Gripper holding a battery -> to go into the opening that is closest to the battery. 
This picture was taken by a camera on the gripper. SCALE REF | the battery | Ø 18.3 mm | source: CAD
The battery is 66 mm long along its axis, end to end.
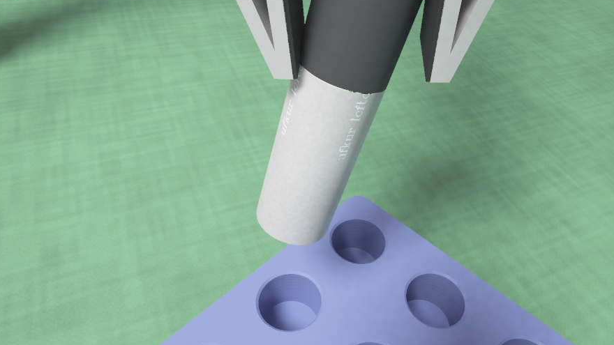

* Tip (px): [292, 218]
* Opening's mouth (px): [290, 299]
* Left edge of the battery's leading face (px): [256, 212]
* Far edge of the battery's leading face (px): [292, 194]
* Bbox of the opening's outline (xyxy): [258, 272, 321, 329]
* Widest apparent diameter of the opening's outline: 63 px
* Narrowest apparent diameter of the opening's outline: 56 px
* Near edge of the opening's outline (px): [290, 329]
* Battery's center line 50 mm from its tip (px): [358, 23]
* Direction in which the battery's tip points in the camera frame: [-0.32, 0.75, 0.58]
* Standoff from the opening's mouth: 41.4 mm
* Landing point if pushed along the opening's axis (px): [291, 300]
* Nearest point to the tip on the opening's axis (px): [290, 218]
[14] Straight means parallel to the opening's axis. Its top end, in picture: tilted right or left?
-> right
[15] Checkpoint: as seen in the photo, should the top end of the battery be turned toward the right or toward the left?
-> left
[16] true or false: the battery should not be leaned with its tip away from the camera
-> false
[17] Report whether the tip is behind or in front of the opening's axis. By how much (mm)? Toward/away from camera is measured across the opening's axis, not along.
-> In front, 0.2 mm
